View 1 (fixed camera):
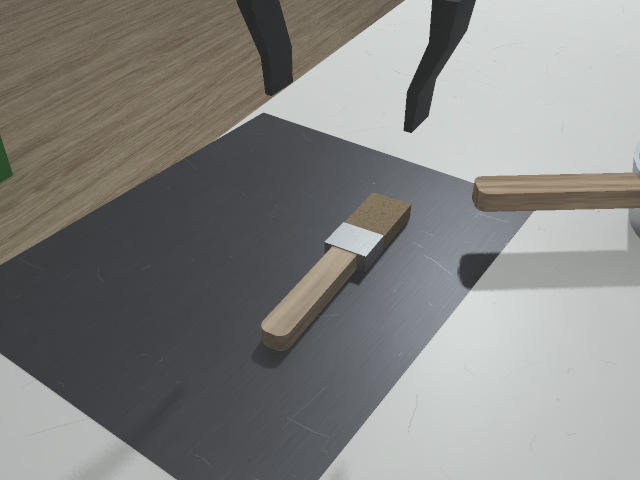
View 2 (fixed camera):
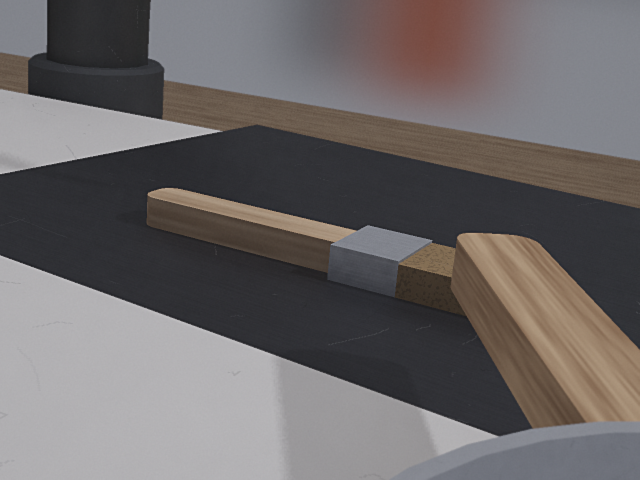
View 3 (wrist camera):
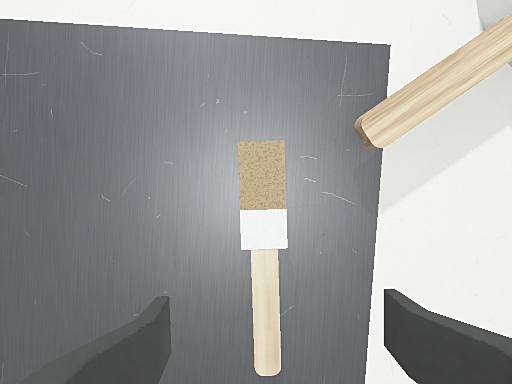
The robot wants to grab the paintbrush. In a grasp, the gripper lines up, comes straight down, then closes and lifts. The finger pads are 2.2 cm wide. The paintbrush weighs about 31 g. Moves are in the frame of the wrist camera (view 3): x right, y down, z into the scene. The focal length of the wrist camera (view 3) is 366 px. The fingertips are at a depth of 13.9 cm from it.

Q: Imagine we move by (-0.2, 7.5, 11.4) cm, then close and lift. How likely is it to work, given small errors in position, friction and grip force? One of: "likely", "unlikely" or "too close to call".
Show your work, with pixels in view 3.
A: Open fingertips: (206, 373) and (324, 369)
Their height above the table: 0.7 cm
Way in: clear.
The fingers overlap it by 0.5 cm from their tips.
Width at the pads: 1.7 cm
Once gripped, the pads press on it head-on.
Weight: about 31 g
Center of mass: (263, 246), 8.2 cm horizontally from the middle of where it's gripped
The pads can hold that.
Answer: likely
